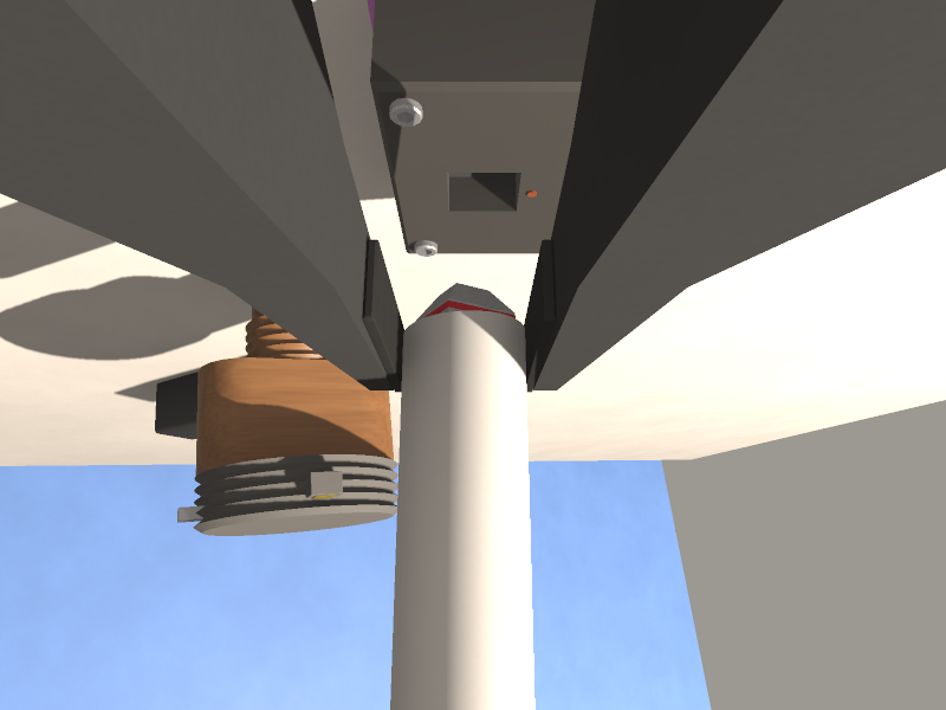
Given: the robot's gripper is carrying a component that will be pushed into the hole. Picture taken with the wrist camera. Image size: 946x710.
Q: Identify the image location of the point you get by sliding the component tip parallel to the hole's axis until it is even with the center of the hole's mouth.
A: (464, 188)

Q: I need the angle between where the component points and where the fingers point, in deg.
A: 90°

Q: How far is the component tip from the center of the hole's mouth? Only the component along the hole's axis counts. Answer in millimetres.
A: 23.9 mm

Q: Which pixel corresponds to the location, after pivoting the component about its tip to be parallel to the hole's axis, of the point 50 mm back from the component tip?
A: (462, 556)

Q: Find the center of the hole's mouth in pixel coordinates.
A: (483, 192)

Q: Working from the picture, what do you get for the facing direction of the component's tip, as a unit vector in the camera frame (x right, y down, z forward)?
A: [0.00, -0.95, 0.31]

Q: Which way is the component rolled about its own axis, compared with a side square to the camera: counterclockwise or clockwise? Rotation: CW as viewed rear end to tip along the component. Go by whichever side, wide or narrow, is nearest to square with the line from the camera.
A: Clockwise

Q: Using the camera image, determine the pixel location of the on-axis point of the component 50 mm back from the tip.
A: (462, 556)

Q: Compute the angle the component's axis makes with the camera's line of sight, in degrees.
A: 67°

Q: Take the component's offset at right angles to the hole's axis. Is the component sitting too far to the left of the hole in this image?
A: Yes

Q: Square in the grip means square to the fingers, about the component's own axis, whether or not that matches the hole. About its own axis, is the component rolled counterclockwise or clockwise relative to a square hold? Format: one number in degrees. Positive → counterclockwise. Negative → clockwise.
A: -31

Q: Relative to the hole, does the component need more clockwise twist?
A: No.

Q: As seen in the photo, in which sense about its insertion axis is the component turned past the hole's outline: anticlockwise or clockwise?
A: clockwise

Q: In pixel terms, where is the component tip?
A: (463, 293)

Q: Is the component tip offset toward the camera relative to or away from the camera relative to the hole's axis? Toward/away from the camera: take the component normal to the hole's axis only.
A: Toward

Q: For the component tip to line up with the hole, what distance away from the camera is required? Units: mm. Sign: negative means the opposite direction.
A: 1.9

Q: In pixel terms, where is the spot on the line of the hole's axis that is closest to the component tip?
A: (483, 296)
